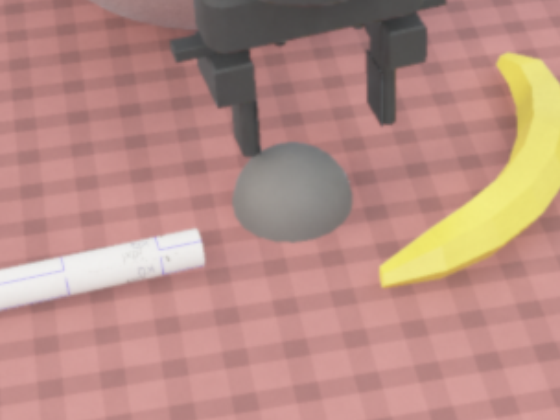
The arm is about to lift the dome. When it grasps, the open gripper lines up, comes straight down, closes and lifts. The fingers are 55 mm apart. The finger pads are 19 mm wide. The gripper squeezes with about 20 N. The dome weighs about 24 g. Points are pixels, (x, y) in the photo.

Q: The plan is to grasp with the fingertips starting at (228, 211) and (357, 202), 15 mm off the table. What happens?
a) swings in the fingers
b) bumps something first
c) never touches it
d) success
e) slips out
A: e
